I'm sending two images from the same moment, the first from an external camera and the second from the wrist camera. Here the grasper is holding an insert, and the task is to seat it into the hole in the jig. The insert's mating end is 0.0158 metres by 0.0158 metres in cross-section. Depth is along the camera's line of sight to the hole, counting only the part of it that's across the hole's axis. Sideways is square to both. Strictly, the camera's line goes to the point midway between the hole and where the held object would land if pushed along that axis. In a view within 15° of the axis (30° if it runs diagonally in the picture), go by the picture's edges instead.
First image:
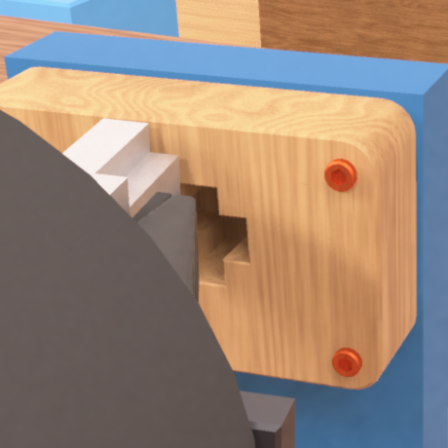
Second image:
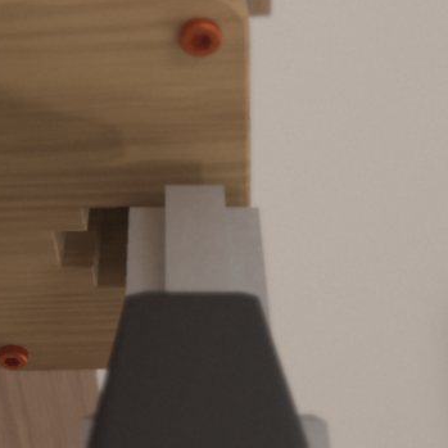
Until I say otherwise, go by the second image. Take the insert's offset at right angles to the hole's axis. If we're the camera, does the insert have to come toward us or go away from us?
away from us

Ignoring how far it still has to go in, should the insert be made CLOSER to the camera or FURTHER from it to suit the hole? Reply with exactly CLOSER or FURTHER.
FURTHER

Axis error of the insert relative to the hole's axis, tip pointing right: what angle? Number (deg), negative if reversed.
0

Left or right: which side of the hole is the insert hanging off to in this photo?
right

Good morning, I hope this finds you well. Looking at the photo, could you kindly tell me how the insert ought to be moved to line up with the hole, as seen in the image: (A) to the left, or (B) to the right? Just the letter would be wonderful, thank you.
A

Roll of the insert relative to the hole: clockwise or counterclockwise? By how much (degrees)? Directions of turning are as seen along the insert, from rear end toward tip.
clockwise, 3 degrees

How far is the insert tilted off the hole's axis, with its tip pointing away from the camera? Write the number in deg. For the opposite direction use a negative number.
-7

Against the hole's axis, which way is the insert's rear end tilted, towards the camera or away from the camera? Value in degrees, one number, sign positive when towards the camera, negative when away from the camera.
-7
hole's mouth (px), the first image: [198, 235]
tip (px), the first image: [129, 171]
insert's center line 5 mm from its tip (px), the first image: [116, 183]
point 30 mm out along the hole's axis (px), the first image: [102, 322]
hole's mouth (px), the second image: [116, 249]
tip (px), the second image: [193, 223]
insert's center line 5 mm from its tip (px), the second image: [194, 259]
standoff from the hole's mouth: 3 mm
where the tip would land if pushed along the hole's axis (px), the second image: [193, 202]
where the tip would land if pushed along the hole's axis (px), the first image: [139, 163]
